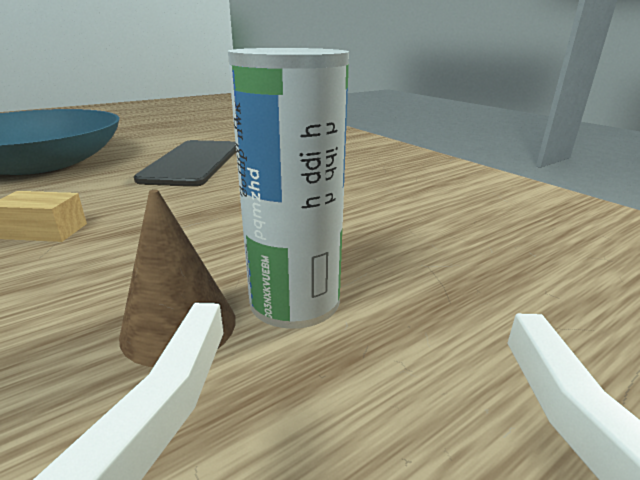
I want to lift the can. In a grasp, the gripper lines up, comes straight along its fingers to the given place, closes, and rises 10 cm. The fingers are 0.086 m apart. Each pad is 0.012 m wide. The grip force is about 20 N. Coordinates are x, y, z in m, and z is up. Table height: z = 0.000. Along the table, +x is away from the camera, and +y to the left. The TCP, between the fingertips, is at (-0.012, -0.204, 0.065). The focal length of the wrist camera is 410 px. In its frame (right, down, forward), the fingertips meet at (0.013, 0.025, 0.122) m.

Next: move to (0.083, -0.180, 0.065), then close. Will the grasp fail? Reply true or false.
false

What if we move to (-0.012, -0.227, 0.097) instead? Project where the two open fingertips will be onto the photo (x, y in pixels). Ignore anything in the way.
(292, 225) and (624, 234)

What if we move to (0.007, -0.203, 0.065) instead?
(230, 283) and (484, 291)

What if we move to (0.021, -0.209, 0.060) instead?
(252, 274) and (482, 281)

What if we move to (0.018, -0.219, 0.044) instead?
(280, 314) and (503, 322)
